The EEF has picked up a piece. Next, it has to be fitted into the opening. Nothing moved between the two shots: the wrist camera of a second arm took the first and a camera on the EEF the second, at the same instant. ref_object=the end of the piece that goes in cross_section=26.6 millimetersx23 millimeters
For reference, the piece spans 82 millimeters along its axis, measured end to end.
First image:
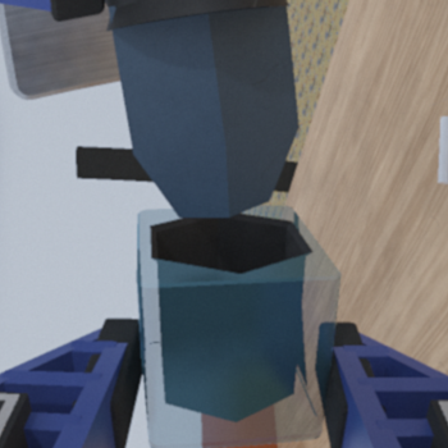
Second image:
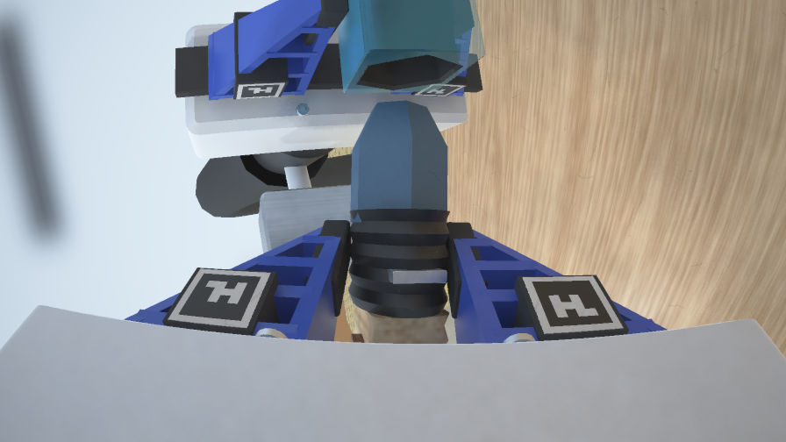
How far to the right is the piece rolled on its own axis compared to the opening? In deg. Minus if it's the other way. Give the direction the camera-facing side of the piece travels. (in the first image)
2

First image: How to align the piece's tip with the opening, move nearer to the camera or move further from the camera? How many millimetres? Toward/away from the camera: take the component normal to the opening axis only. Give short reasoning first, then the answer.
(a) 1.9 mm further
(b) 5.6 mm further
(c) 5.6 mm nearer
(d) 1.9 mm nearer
The first image: leading end at [220, 202], opening at [227, 237]
The second image: leading end at [398, 108], opening at [408, 74]
Let g be the gap along the axis, d the offset away from the first image's camera, and s the offset to the right in the first image
s ≈ -1.2 mm
In the first image it looks 5.4 mm out along the axis: 0.93 g + 0.36 d = 5.4
In the second image it looks 8.9 mm out along the axis: 0.95 g - 0.27 d + 0.14 s = 8.9
Solving: g = 8.0 mm, d = -5.6 mm
Answer: b

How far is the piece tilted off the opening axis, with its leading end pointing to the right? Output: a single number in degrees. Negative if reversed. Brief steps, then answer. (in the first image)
Leading end at [220, 202]
20 mm back along its center line: [202, 71]
If it were straight, that would be at [222, 70]
The difference has a component of 20.0 px to the left
At about 7.06 px/mm, that's 20.0 / 7.06 = 2.8 mm
Its back end leans asin(2.8 / 20) = 8° that way, so its leading end points to the right
Answer: 8
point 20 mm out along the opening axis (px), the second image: [417, 148]
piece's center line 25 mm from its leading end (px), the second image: [397, 200]
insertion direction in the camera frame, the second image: [-0.11, -0.99, -0.05]
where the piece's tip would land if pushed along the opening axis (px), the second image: [395, 81]
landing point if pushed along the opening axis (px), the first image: [219, 250]
